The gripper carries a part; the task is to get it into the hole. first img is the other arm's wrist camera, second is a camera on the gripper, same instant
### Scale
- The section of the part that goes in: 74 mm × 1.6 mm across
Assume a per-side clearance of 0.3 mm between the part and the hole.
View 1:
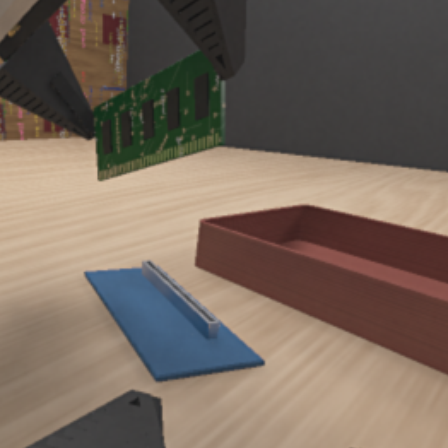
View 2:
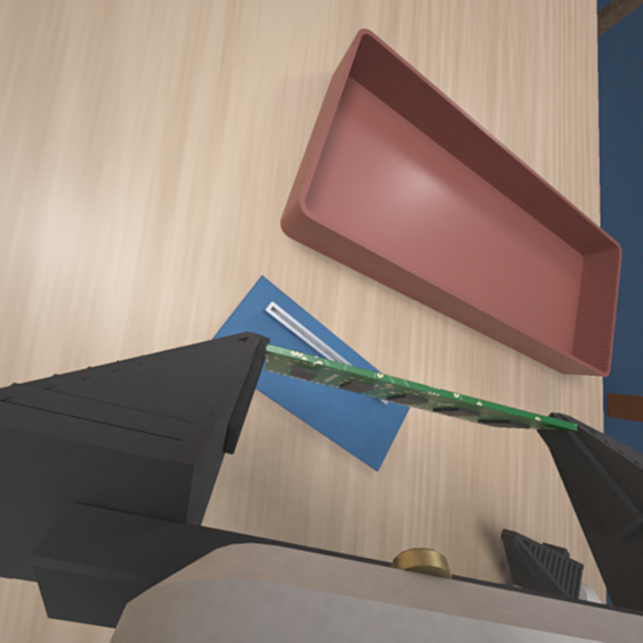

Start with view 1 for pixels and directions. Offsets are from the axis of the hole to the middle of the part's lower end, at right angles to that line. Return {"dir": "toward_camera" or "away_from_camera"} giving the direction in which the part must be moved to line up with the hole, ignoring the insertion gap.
{"dir": "away_from_camera"}

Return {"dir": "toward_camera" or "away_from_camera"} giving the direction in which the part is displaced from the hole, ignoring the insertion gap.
{"dir": "toward_camera"}

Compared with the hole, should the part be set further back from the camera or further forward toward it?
Further back

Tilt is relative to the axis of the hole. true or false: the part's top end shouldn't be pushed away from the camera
true

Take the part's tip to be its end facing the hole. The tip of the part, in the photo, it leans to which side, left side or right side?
right

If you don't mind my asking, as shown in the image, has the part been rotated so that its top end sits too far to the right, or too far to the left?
Its top end sits 7° too far to the left.

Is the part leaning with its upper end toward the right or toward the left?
Its upper end is leaning toward the left.

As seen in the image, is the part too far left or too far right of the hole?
Too far left

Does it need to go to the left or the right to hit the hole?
right
